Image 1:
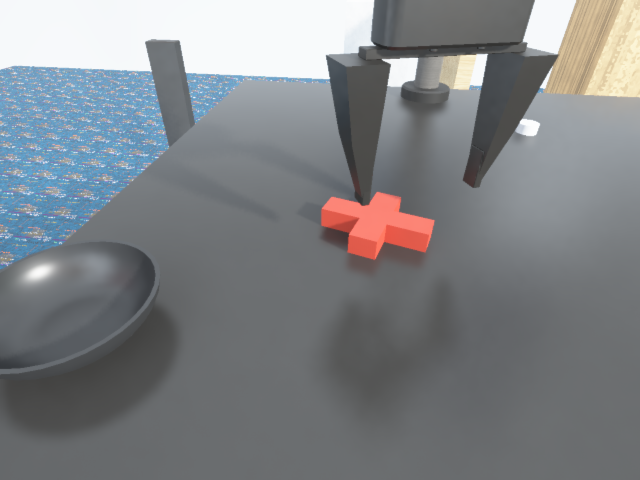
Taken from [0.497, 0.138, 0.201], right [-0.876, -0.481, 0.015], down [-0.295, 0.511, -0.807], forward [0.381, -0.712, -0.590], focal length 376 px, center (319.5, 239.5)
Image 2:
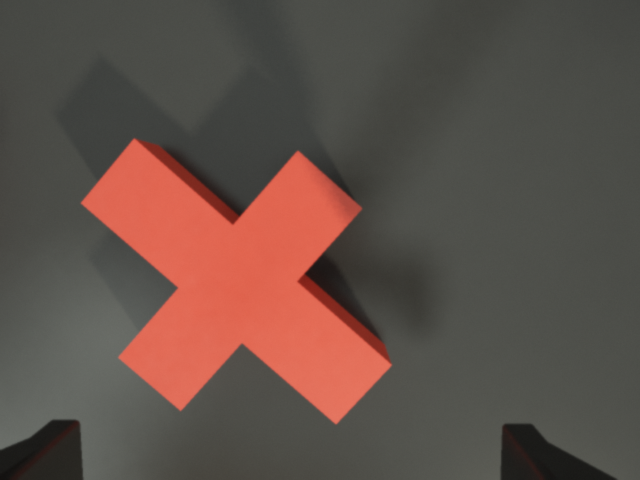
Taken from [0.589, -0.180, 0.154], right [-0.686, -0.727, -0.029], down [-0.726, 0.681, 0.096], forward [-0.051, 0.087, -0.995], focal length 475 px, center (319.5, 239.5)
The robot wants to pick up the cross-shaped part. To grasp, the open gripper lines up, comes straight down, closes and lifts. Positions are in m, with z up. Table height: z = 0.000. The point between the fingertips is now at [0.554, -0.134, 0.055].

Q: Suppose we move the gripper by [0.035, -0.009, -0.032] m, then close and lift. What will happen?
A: The fingers miss it, and close on air.
